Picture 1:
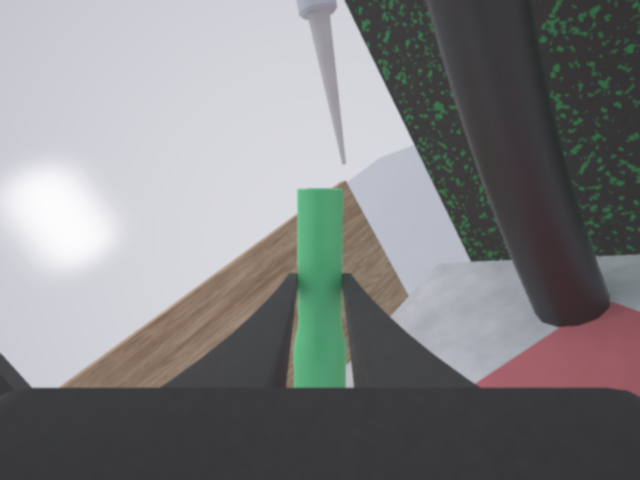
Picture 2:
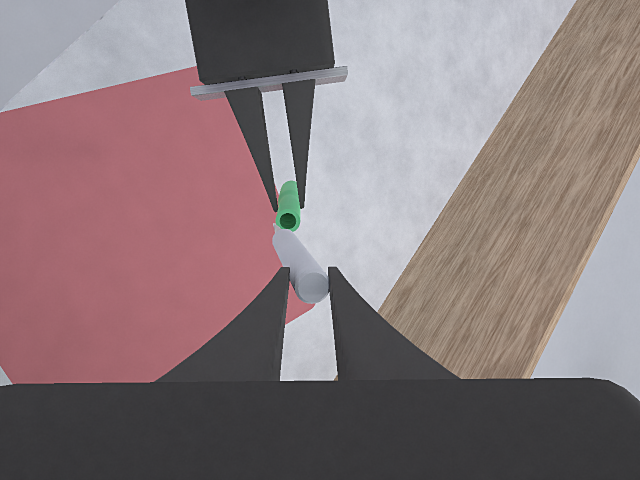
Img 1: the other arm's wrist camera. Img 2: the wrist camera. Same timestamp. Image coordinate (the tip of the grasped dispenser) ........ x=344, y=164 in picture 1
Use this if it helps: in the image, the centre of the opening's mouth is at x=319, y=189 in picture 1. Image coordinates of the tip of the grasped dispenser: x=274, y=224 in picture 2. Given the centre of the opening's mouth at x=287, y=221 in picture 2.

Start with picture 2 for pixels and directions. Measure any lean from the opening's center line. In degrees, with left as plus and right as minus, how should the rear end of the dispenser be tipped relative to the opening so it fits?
+9°

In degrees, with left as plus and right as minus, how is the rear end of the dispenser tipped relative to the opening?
-9°

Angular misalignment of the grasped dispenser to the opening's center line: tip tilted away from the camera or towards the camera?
away

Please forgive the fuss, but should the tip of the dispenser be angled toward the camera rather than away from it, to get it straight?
Yes
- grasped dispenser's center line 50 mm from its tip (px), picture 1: x=317, y=7
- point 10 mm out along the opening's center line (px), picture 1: x=319, y=160
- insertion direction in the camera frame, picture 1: [0.00, 0.99, 0.17]
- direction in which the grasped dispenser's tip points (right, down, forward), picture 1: [0.18, 0.96, 0.23]
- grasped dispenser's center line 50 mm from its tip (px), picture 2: x=284, y=241
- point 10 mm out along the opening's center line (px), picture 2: x=287, y=225
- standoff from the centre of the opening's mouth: 8.6 mm
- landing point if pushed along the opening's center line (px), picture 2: x=274, y=220
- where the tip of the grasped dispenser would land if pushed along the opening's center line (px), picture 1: x=343, y=189
